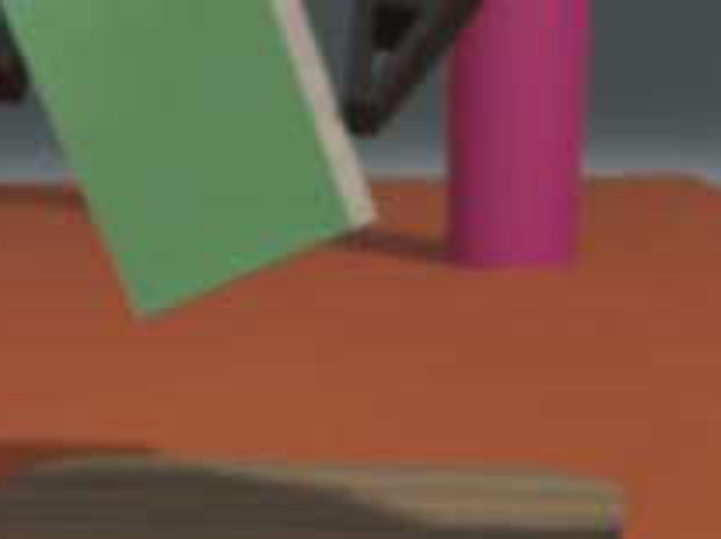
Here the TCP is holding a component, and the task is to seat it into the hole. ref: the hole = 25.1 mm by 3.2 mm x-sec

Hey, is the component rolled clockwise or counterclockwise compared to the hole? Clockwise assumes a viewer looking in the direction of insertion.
Counterclockwise
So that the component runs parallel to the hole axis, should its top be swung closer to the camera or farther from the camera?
Closer
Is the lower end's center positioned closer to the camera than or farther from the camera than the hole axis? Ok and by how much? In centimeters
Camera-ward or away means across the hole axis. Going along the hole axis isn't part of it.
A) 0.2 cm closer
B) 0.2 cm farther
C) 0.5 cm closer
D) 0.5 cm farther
D
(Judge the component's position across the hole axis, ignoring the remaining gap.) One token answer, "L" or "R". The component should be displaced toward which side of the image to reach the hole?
L
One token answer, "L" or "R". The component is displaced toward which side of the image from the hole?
R
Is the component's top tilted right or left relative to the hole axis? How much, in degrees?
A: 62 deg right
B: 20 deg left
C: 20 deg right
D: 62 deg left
B
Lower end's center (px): (257, 271)
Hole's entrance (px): (222, 487)
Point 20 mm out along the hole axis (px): (207, 263)
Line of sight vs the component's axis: 88 deg
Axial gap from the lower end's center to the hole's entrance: 1.9 cm
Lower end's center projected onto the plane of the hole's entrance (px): (267, 472)
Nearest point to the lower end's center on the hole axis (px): (208, 279)
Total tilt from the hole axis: 21 deg
